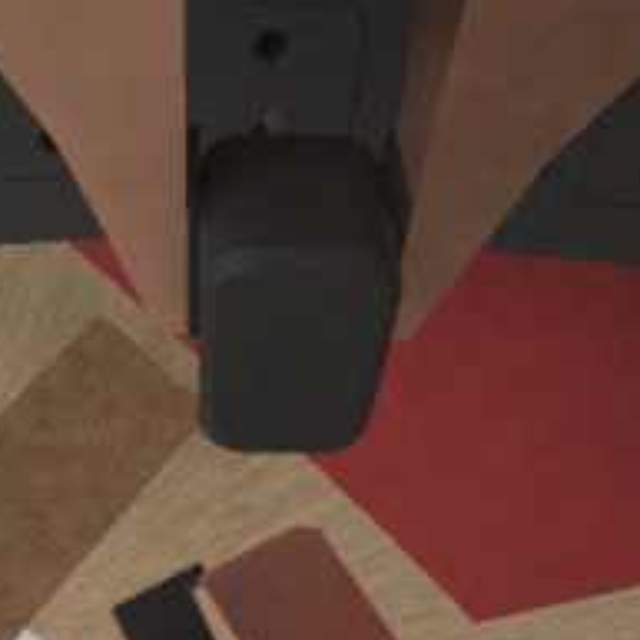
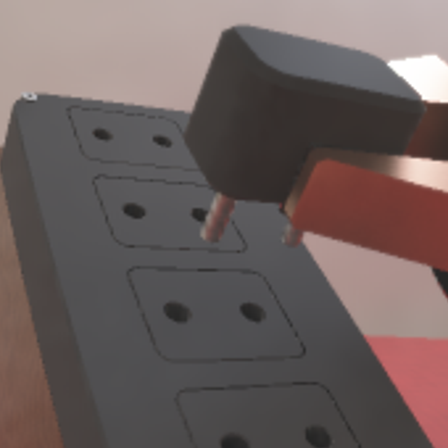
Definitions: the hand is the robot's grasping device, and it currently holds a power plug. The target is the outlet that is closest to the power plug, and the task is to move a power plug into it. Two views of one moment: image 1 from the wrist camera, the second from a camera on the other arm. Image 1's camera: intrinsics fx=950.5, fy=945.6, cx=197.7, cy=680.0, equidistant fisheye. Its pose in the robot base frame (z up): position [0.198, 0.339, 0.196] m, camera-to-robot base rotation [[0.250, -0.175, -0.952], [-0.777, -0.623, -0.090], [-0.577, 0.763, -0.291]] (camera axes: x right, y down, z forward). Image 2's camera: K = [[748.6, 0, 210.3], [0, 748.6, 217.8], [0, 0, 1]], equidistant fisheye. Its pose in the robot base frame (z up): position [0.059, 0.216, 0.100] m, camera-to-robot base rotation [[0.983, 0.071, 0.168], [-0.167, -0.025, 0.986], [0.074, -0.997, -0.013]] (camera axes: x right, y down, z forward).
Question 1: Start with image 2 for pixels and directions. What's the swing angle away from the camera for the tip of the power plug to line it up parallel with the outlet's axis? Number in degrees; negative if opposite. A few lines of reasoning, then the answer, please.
If it were straight, the power plug would be seen about 58° from end-on
It's seen about 58° from end-on
Its tail end leans 58 - 58 = 0°
Answer: 0
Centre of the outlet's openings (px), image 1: (269, 94)
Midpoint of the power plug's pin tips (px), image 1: (276, 166)
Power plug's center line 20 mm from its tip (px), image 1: (284, 253)
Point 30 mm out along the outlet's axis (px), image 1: (280, 205)
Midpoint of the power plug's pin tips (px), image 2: (250, 240)
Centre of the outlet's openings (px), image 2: (216, 312)
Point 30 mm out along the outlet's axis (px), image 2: (266, 204)
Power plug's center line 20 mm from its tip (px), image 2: (287, 159)
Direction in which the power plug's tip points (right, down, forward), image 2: [-0.33, 0.79, 0.52]
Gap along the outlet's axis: 20.7 mm
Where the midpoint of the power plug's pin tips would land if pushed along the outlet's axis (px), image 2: (217, 311)
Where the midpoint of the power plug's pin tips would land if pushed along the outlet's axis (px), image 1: (269, 93)
